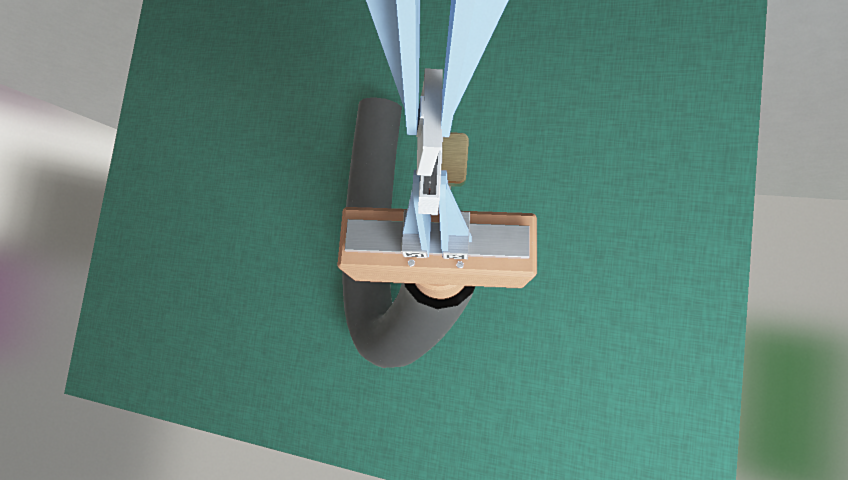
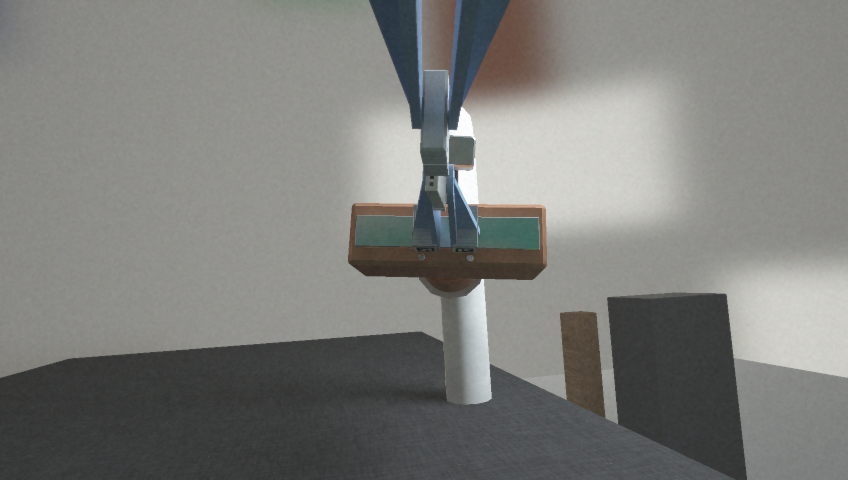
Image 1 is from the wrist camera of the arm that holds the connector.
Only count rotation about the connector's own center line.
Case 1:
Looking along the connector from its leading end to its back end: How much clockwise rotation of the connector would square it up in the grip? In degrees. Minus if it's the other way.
-2
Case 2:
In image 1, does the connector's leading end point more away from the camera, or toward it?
Away
